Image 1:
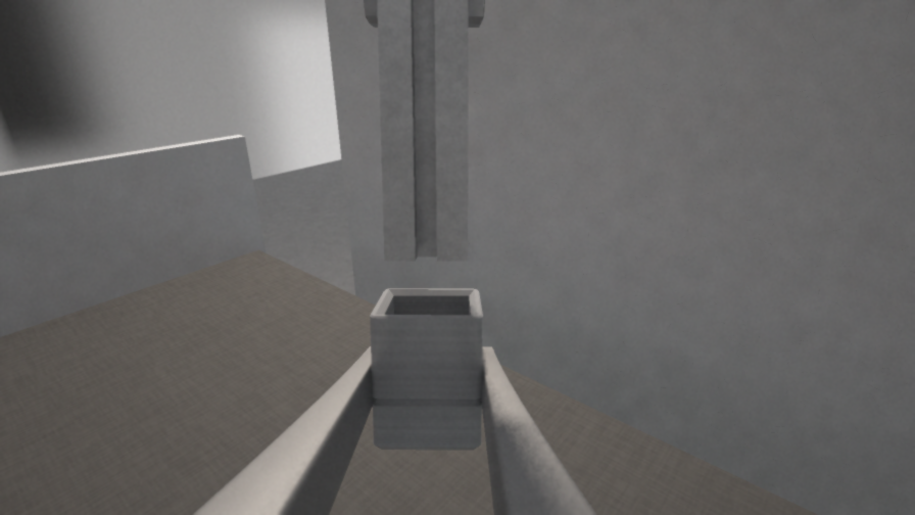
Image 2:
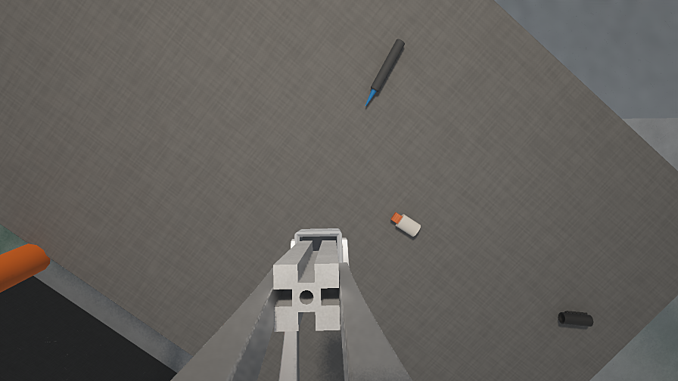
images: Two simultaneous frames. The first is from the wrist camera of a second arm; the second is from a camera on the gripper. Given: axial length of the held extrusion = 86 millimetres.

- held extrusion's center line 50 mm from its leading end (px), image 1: [426, 50]
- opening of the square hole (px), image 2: [318, 255]
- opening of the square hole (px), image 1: [429, 301]
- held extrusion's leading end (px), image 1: [428, 253]
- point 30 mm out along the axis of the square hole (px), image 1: [428, 186]

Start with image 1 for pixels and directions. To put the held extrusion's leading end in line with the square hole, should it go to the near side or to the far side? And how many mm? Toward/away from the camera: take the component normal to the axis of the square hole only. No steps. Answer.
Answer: far side, 0.4 mm
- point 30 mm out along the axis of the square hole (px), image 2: [316, 263]

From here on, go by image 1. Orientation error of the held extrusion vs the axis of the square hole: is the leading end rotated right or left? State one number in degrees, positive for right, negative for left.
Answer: 0

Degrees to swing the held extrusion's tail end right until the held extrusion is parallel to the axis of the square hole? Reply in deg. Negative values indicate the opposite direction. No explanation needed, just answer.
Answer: 0
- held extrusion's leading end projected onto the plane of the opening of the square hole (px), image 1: [428, 301]

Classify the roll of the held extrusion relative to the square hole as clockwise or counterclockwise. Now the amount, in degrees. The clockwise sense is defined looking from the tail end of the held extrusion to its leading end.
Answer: 0 degrees
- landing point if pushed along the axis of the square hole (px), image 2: [318, 256]
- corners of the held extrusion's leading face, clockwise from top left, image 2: [298, 241], [335, 240], [336, 277], [299, 278]
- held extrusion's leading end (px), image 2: [317, 259]

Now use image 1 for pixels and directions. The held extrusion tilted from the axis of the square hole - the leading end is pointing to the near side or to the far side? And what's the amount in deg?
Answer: 0 degrees

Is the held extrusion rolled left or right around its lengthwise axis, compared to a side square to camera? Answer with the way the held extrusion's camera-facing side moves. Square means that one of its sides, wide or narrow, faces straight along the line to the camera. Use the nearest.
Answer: left
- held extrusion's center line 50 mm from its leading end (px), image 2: [312, 275]
